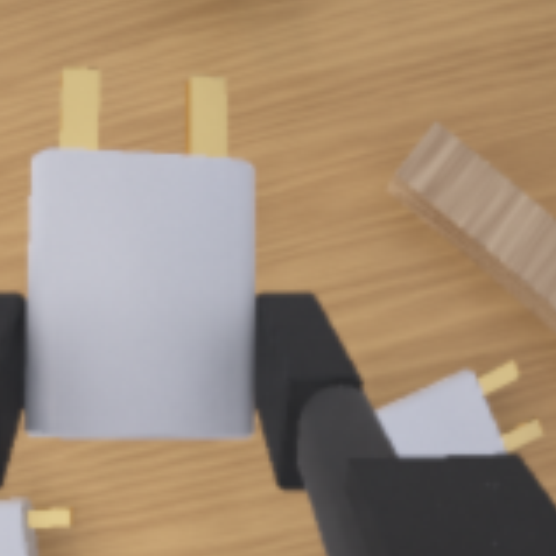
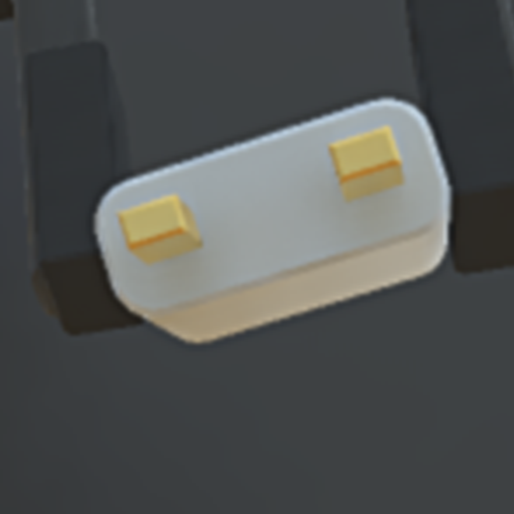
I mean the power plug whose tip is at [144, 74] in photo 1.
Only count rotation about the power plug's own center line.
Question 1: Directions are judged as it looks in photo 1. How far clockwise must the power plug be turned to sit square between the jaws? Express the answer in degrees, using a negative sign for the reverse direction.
-8
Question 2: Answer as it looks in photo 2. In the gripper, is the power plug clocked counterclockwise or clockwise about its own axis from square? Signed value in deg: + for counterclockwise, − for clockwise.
8
